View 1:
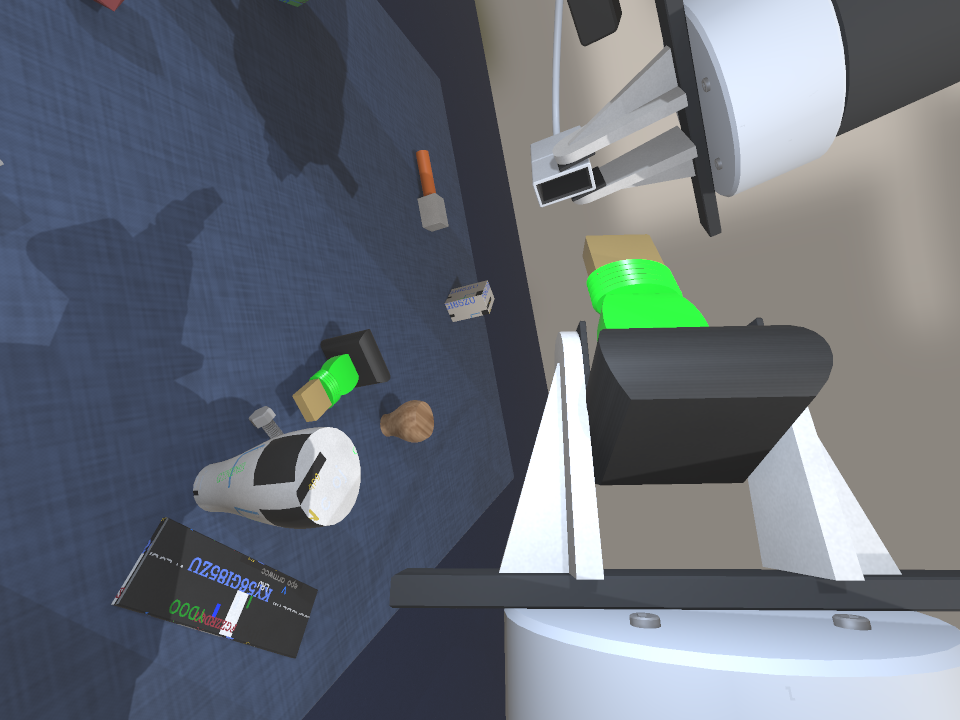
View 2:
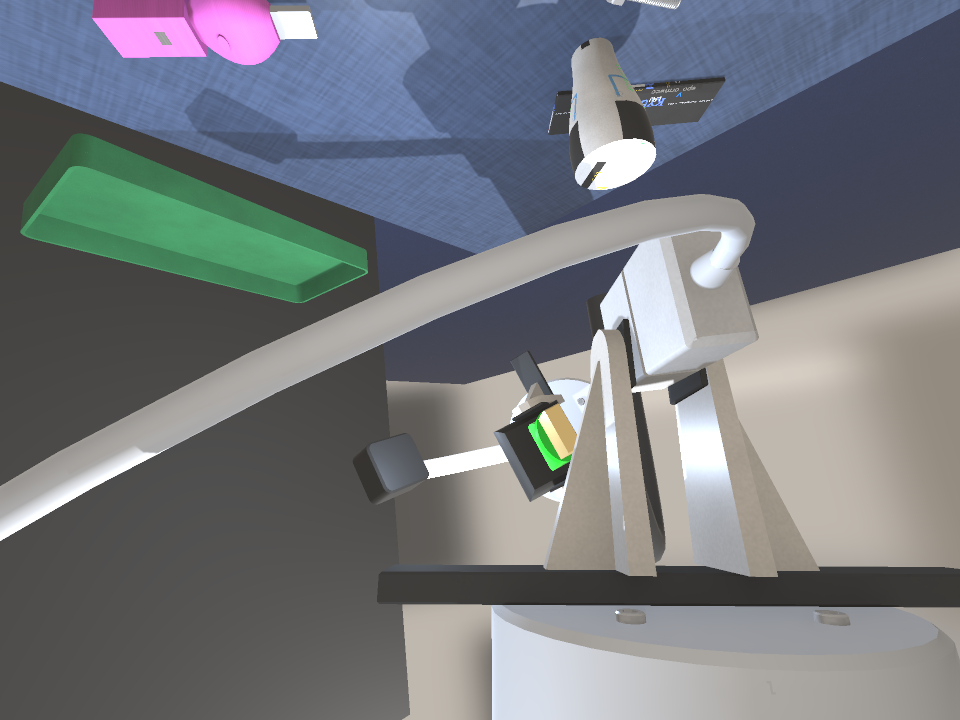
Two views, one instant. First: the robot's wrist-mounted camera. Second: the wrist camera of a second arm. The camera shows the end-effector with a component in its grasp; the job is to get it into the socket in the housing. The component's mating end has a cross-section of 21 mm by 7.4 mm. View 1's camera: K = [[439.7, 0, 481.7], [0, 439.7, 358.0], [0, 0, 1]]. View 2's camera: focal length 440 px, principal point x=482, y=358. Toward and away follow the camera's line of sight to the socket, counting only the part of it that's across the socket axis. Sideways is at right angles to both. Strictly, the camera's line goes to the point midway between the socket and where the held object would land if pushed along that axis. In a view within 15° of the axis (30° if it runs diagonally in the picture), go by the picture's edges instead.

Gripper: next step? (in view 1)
Swing the component's back end 3° left, pivoting on its tip. Roll it 21° counterclockwise, as seen from its back end. Shift the component 14.0 mm left and 10.4 mm farther from the camera. Then guide it straight in.
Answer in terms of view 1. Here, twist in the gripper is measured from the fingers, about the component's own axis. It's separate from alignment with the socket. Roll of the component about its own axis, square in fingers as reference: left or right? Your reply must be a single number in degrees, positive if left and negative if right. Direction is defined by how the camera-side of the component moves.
-1
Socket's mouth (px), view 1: x=564, y=186
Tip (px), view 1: x=614, y=244
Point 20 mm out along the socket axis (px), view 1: x=567, y=208
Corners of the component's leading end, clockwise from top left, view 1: x=586, y=235, x=647, y=234, x=642, y=252, x=583, y=253
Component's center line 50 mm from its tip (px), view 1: x=656, y=349
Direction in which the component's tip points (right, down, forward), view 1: [-0.01, -0.72, 0.69]
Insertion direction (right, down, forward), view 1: [0.05, -0.74, 0.67]
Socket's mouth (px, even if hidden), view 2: x=631, y=345
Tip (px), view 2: x=563, y=427
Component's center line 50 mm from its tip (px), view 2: x=547, y=444
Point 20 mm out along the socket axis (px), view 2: x=612, y=363
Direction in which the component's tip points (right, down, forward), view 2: [-0.01, -0.33, -0.95]
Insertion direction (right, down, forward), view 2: [-0.01, -0.27, -0.96]
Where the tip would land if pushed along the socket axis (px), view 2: x=606, y=398
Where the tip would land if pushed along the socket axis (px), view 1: x=590, y=155
